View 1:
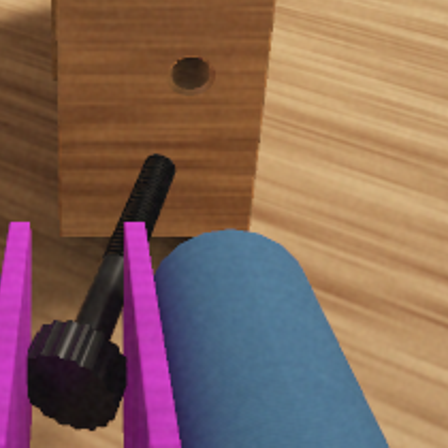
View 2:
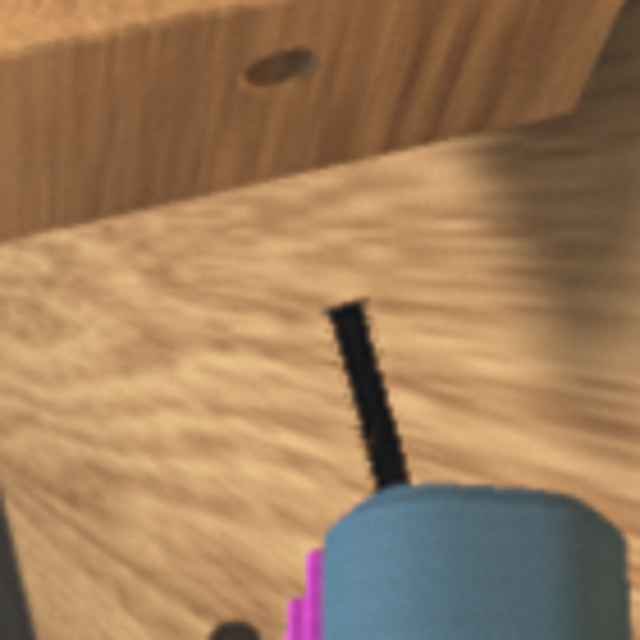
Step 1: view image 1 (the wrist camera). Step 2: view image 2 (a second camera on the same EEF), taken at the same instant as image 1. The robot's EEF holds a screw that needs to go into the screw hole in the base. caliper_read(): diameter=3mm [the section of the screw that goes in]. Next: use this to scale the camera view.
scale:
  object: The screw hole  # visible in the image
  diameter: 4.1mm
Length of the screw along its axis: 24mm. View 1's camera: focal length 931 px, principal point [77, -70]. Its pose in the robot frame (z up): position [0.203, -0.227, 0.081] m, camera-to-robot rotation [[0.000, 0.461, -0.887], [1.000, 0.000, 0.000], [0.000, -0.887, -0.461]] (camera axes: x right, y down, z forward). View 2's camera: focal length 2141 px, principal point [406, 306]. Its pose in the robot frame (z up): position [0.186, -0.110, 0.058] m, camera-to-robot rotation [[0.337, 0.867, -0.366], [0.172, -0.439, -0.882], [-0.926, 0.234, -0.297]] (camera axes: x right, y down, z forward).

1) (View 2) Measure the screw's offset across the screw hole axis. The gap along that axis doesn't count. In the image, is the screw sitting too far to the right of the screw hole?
No
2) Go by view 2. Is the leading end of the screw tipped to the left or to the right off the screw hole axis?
right
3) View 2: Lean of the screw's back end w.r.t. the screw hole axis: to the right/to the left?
left
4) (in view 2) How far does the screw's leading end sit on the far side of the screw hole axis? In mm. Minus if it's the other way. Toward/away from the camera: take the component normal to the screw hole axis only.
4.0
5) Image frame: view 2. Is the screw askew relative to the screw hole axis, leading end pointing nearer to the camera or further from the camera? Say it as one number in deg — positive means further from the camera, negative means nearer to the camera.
-19.2
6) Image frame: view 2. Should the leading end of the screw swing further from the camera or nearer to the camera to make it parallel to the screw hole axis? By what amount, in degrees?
19.2° further
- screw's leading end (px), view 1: [160, 166]
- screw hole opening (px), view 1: [191, 76]
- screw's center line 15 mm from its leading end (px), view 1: [107, 294]
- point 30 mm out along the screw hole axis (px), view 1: [235, 321]
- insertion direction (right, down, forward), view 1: [0.00, -0.46, 0.89]
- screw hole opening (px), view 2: [280, 73]
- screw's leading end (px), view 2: [345, 303]
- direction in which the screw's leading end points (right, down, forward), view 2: [-0.26, -0.96, 0.04]
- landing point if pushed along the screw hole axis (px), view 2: [272, 110]
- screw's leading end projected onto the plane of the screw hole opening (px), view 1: [150, 76]
